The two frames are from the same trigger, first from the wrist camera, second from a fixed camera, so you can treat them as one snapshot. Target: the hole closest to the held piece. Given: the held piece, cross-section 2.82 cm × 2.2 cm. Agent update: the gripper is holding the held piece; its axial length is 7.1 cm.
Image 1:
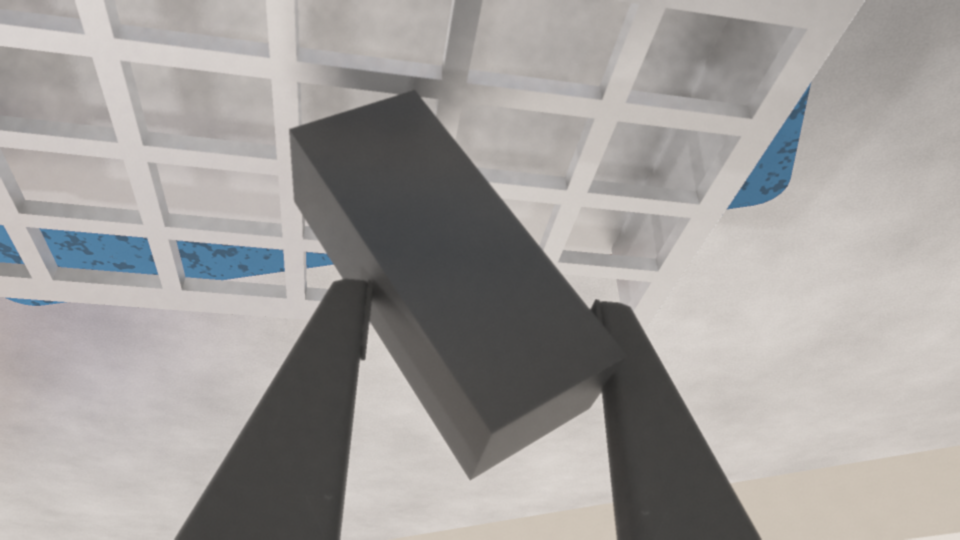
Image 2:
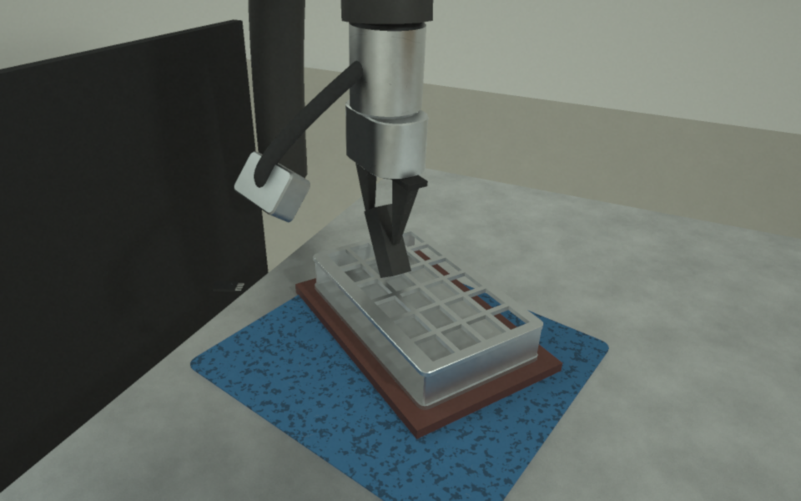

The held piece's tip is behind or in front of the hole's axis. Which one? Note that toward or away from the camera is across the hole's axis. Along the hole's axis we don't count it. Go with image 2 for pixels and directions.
in front

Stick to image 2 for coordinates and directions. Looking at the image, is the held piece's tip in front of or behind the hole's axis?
in front

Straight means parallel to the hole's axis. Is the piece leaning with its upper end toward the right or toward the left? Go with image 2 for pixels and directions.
Its upper end is leaning toward the left.

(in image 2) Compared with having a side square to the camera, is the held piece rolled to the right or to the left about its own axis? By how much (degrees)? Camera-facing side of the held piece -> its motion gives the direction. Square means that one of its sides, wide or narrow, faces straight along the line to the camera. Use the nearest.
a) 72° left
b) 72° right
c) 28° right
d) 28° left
c

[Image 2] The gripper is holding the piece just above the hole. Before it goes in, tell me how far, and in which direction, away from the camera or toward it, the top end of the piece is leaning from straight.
29 degrees, away from the camera

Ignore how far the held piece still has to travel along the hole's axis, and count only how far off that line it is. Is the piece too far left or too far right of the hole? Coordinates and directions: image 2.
left
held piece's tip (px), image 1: (353, 146)
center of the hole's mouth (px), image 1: (366, 132)
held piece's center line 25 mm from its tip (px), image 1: (412, 230)
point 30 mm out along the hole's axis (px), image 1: (355, 232)
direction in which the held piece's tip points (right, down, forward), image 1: [-0.54, -0.74, 0.40]
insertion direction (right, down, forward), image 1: [-0.02, -0.80, 0.60]
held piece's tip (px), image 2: (395, 274)
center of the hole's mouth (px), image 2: (398, 281)
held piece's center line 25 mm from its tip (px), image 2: (389, 251)
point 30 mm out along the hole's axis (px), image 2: (399, 256)
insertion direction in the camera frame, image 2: [-0.03, 0.87, 0.50]
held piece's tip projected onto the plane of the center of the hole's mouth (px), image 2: (395, 283)
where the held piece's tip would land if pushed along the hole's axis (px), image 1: (357, 112)
